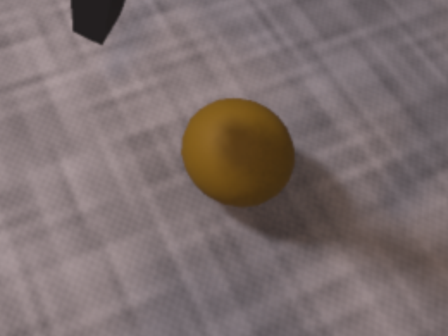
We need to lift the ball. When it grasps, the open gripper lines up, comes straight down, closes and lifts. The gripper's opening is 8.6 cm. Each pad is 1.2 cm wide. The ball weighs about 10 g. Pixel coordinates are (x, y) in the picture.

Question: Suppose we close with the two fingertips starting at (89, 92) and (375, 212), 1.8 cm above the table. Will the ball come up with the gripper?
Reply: Yes.
